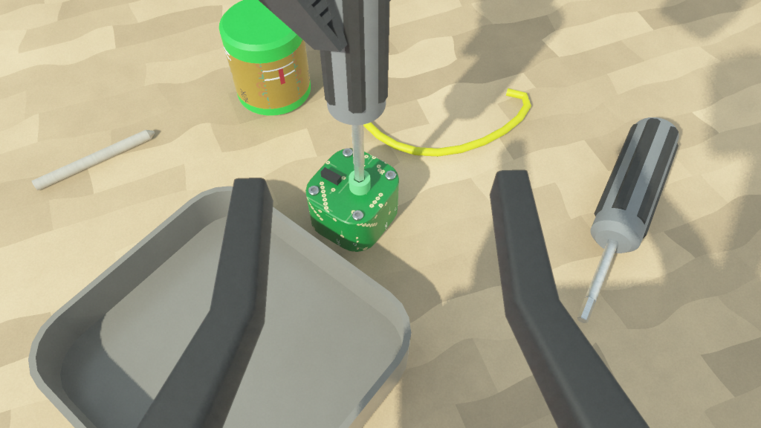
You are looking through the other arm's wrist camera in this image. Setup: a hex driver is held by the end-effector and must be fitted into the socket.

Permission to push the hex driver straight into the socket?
Yes. It's lined up and straight, so slide it straight in.

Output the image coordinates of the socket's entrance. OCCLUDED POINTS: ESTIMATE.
x=359, y=177

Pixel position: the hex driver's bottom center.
x=359, y=177

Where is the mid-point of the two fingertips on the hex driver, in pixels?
x=354, y=22

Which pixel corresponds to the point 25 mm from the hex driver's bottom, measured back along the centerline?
x=357, y=138

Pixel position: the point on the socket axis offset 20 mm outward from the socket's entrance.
x=358, y=146

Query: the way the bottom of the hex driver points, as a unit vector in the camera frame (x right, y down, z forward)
[0.00, 0.55, 0.84]

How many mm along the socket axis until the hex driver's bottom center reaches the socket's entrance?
0.2 mm

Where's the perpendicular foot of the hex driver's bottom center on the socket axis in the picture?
x=359, y=177

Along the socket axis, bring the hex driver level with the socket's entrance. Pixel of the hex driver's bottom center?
x=359, y=178
